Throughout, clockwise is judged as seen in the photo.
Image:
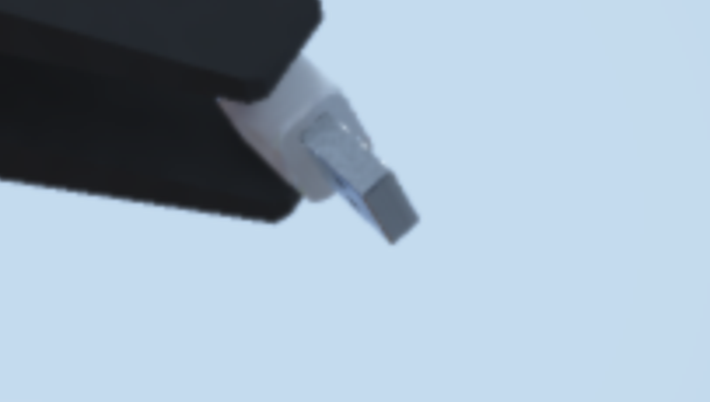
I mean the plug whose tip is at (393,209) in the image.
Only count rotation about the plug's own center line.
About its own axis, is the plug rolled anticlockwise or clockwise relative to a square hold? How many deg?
anticlockwise, 15°
